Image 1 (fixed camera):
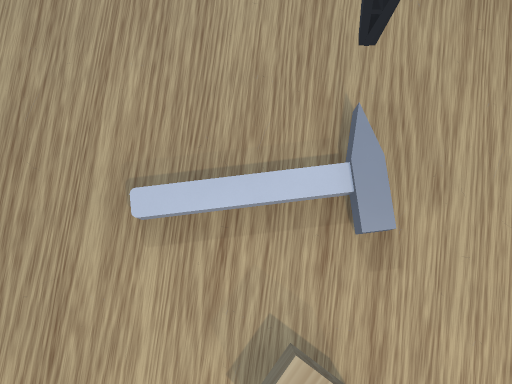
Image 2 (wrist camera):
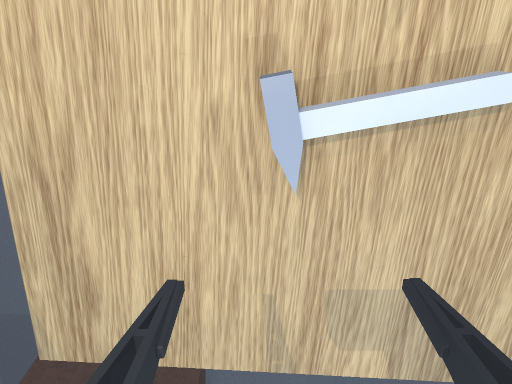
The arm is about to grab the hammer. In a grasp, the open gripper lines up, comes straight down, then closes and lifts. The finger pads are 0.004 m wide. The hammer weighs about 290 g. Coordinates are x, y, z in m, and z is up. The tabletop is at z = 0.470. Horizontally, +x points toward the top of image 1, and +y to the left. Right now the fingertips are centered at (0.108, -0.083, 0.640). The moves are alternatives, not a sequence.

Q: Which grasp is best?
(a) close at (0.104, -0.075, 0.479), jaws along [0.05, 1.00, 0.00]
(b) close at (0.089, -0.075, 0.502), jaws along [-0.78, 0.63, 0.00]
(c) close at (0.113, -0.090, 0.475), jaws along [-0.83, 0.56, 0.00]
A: (a)

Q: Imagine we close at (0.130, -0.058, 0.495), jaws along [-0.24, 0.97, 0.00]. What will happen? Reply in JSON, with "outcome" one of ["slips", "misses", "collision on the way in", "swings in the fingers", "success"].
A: {"outcome": "misses"}

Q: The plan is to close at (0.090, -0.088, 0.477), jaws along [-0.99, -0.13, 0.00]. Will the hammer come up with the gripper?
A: No
